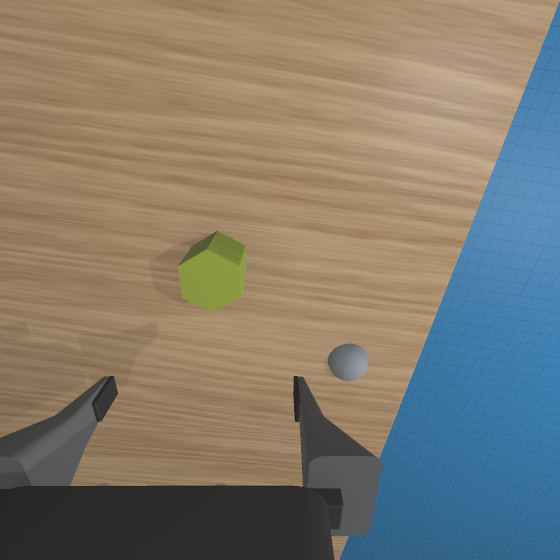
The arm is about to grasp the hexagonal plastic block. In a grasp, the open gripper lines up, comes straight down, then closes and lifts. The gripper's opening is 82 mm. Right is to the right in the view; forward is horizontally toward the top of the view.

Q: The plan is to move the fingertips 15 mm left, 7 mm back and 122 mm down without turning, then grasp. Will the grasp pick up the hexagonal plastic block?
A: Yes.
